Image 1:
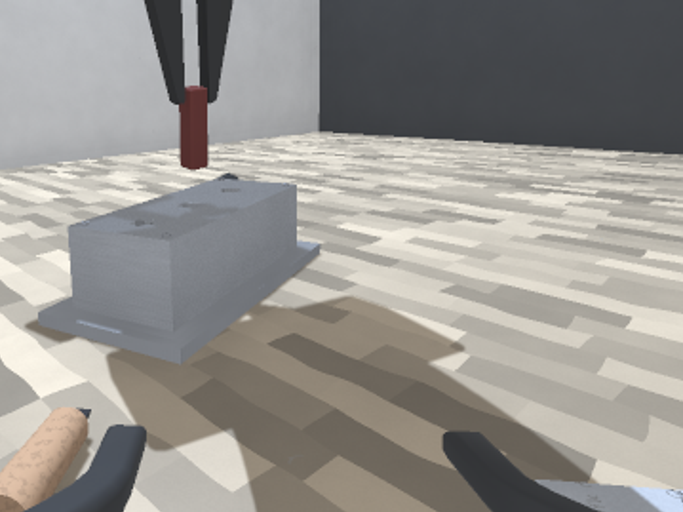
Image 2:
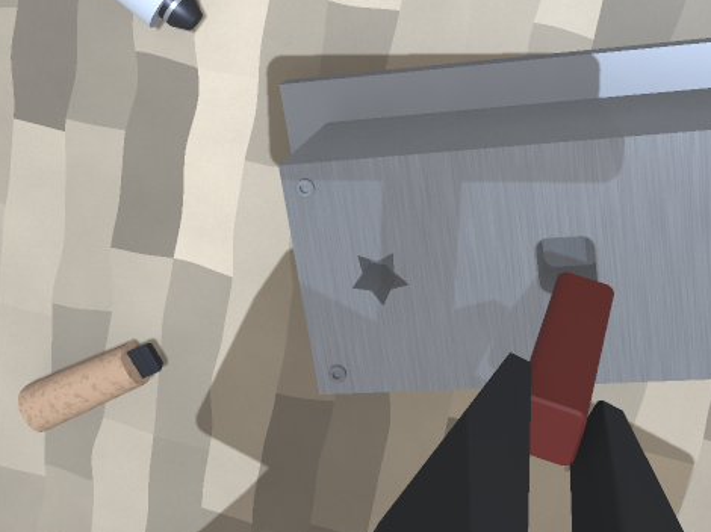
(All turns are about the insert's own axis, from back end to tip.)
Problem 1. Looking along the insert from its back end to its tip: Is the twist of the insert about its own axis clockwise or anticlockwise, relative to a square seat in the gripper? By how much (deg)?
14° anticlockwise
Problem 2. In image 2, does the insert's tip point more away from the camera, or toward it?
away
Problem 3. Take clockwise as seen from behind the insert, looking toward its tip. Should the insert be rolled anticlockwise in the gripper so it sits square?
no
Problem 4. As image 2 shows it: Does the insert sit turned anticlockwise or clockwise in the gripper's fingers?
anticlockwise
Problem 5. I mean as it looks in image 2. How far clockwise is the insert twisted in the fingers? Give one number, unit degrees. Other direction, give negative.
-14
